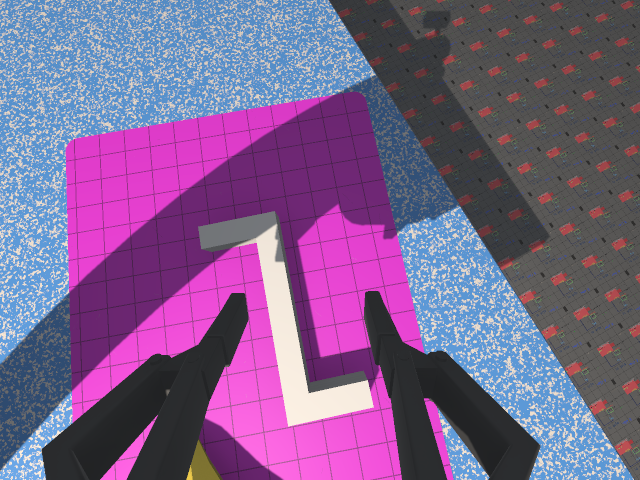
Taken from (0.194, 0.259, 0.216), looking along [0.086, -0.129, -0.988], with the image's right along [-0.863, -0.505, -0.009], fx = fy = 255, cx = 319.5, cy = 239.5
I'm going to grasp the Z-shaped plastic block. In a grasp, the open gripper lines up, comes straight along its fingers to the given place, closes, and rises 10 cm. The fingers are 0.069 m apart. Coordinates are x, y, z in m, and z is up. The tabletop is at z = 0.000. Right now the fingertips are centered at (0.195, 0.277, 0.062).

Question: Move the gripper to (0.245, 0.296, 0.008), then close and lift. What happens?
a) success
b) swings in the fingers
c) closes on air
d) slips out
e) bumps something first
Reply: e

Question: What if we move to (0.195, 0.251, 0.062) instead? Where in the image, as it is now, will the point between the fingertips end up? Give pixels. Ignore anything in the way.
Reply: (328, 266)

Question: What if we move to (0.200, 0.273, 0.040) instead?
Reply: (304, 292)
